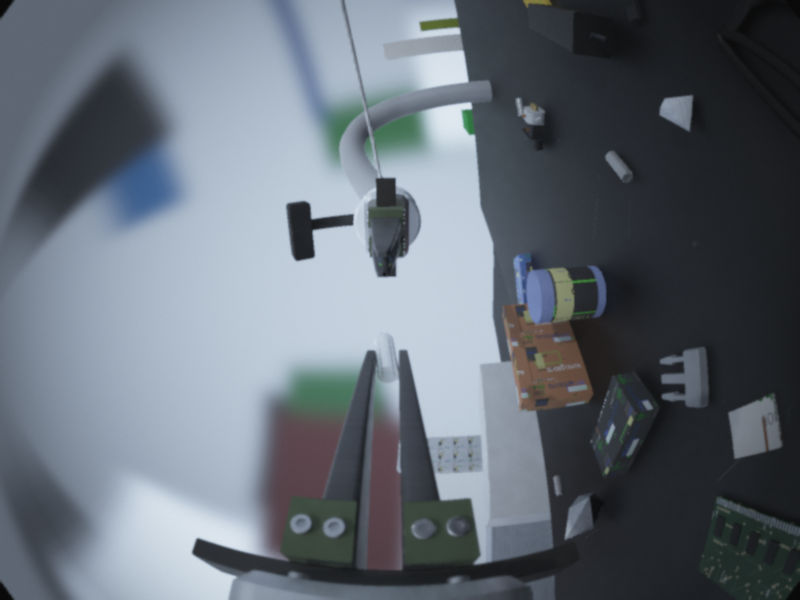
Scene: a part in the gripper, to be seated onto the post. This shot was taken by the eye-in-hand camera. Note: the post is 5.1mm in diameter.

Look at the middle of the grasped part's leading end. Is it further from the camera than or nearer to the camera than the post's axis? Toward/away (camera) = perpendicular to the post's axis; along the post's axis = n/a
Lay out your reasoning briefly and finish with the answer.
Leading end at x=383, y=340, post at x=384, y=274
Gap along the axis ≈ 39.6 mm
Pushed straight on, it lands at x=385, y=305
Its miss has a component of 30.9 px further from the camera
Scale that way ≈ 1.45 px/mm
Offset = 30.9 / 1.45 = 21.3 mm
Final answer: further
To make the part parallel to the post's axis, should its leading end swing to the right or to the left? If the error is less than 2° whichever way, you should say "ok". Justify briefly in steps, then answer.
Leading end at x=383, y=340
20 mm back along its center line: x=387, y=363
If it were straight, that would be at x=382, y=364
The difference has a component of 4.4 px to the right
At about 2.11 px/mm, that's 4.4 / 2.11 = 2.1 mm
Its back end leans asin(2.1 / 20) = 6° that way, so its leading end points to the left
Final answer: right
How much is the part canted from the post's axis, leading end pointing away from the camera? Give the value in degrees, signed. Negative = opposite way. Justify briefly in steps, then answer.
Leading end at x=383, y=340
20 mm back along its center line: x=387, y=363
If it were straight, that would be at x=382, y=364
The difference has a component of 0.5 px nearer to the camera
At about 1.63 px/mm, that's 0.5 / 1.63 = 0.3 mm
Its back end leans asin(0.3 / 20) = 1° that way, so its leading end points further from the camera
Final answer: 1
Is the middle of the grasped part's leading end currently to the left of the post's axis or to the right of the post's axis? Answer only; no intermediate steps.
right
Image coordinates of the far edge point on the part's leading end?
x=383, y=348
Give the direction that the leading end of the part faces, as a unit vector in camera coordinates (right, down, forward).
[-0.12, -0.44, 0.89]
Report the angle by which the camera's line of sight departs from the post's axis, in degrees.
22°
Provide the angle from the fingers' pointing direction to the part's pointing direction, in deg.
6°
